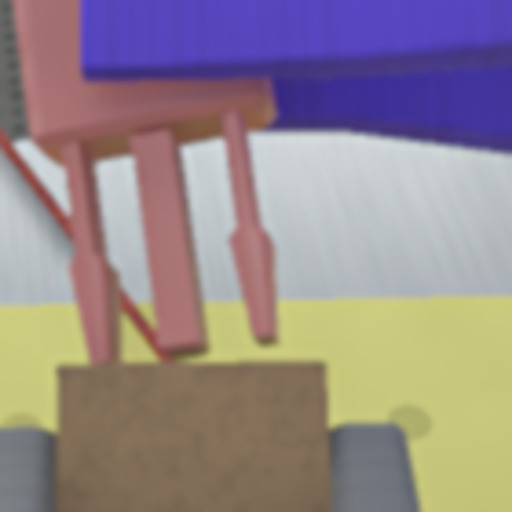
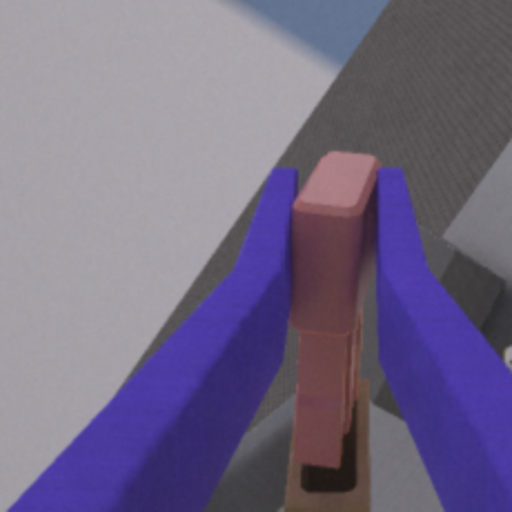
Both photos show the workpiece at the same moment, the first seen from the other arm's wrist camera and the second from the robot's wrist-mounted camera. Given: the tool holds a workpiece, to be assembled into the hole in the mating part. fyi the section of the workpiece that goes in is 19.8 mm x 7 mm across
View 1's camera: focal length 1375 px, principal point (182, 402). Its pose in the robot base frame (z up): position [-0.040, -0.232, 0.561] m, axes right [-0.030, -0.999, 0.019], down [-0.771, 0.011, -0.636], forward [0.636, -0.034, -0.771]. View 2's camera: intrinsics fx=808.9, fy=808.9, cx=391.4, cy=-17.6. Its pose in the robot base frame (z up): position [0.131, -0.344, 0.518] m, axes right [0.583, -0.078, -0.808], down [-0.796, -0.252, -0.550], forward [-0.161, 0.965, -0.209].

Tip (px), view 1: (186, 354)
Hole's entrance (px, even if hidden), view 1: (191, 368)
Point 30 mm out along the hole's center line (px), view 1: (187, 68)
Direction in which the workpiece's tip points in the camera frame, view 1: [0.14, 0.98, -0.13]
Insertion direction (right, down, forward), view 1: [0.01, 1.00, -0.09]
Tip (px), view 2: (327, 425)
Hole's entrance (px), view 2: (330, 435)
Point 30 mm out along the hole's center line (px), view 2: (331, 268)
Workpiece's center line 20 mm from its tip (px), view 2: (333, 307)
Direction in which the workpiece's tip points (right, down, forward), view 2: [-0.06, 0.99, 0.13]
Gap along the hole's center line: 1.3 mm
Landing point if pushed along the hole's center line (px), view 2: (327, 432)
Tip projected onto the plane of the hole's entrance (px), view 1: (186, 368)

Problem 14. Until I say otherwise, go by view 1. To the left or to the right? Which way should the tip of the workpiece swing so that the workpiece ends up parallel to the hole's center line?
Left

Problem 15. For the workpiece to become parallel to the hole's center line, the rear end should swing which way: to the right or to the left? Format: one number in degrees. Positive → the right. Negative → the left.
7

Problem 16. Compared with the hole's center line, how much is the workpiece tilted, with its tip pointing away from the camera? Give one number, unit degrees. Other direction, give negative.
-2

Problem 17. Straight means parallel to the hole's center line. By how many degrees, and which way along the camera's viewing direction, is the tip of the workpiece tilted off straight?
2° toward the camera

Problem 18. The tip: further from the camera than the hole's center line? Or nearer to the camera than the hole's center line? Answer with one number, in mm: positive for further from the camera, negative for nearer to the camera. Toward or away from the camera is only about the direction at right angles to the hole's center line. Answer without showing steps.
-0.5

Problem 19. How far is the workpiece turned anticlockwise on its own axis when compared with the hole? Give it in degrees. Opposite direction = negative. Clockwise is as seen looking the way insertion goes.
-10

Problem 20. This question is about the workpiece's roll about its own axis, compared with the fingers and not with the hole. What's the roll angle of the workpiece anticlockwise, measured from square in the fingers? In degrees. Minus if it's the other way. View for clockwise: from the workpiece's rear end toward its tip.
-9
